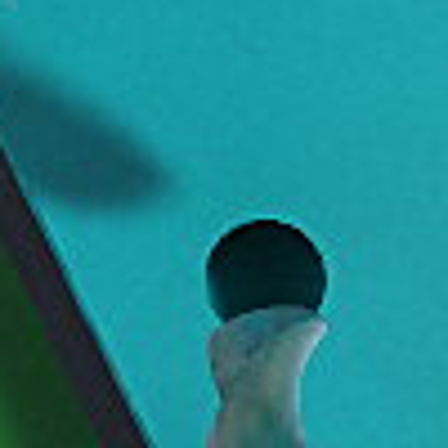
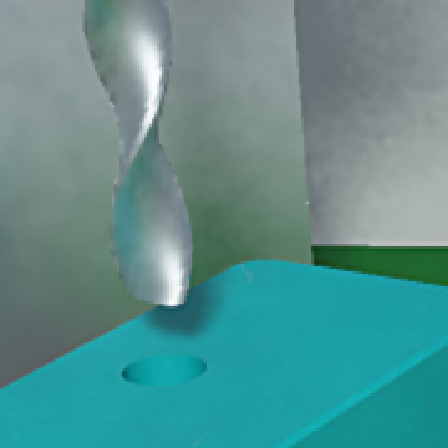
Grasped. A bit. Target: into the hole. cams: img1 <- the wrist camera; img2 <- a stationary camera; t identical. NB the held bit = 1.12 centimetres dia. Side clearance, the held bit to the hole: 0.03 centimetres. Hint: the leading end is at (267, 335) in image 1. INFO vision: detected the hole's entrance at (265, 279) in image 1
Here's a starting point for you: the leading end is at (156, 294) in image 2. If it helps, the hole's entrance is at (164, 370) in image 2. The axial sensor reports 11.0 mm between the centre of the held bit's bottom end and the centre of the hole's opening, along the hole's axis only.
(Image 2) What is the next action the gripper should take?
It's lined up and straight, so guide it straight in.
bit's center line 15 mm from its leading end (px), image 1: (269, 423)
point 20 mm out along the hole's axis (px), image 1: (269, 386)
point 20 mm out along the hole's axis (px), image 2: (149, 231)
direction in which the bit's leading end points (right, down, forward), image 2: [0.06, 0.90, 0.44]
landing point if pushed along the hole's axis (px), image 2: (164, 370)
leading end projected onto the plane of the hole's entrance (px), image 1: (265, 280)
